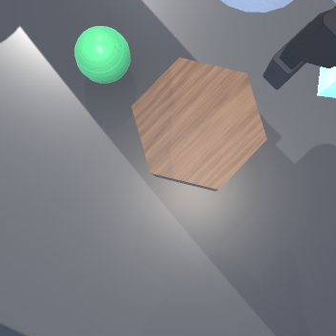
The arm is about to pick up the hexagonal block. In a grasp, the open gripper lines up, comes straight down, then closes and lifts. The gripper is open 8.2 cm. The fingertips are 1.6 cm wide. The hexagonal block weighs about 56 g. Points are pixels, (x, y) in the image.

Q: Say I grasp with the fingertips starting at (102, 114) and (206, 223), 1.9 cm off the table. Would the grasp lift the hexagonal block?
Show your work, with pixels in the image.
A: Way in: clear.
The fingers overlap it by 0.8 cm from their tips.
They only catch its edge, so the first finger pushes it aside.
Answer: No
